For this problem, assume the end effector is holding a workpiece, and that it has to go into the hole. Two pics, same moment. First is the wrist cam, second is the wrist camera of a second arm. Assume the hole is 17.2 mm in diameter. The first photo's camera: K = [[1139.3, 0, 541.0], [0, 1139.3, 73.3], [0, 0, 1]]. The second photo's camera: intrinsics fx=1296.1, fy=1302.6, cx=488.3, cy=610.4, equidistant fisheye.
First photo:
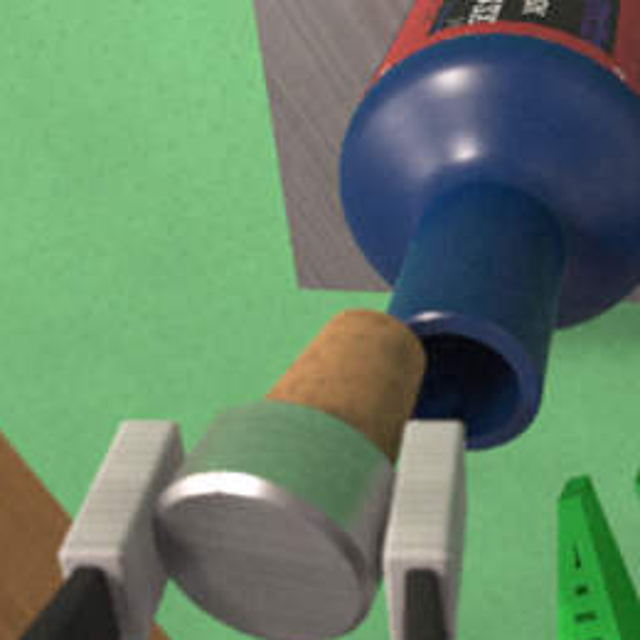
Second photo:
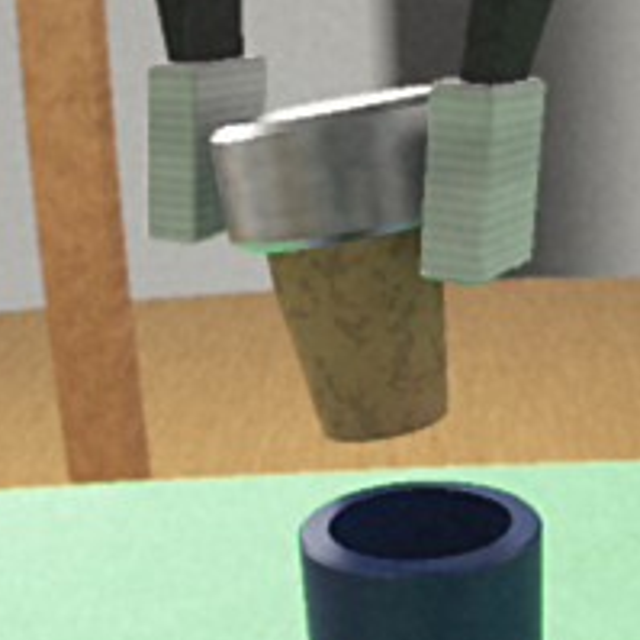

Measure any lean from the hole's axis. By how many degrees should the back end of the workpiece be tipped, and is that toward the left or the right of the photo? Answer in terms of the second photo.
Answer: 7.1°, toward the right.

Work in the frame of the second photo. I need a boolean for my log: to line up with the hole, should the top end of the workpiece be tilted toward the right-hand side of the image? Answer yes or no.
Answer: yes

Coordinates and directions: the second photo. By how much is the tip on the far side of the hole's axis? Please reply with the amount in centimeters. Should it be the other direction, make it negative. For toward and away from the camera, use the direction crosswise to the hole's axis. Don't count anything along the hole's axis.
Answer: 1.26

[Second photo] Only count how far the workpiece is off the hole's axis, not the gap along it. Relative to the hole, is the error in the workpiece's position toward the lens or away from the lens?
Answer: Away from the lens

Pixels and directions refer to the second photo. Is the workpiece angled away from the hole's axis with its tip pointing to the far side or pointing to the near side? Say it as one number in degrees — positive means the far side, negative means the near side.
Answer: -1.4

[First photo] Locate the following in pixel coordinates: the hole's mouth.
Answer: (453, 386)

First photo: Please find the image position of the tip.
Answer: (373, 351)

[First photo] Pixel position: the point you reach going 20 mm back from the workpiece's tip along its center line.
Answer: (305, 479)

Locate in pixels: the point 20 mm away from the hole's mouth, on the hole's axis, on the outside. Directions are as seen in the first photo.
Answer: (421, 509)

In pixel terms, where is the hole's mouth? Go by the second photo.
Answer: (419, 522)

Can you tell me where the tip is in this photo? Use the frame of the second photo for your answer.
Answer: (385, 420)

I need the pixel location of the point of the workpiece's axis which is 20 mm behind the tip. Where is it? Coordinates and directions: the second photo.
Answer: (349, 223)

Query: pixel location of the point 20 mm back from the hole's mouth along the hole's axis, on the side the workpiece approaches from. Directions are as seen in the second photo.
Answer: (410, 309)

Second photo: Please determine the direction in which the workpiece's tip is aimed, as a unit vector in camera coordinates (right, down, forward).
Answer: [0.15, 0.89, 0.43]

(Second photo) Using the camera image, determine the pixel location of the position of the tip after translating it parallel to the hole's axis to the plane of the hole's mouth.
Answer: (388, 475)

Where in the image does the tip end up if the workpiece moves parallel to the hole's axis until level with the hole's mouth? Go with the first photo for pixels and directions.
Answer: (385, 319)

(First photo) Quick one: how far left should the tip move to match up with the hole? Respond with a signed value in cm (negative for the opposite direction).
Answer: -1.07

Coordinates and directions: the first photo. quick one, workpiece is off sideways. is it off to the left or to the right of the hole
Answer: to the left

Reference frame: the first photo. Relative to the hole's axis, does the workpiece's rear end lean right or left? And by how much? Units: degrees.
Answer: left, 6.1°

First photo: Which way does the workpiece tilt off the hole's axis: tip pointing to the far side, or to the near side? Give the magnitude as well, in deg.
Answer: near side, 3.9°

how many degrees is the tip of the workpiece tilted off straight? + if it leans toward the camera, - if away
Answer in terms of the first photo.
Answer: +3.9°
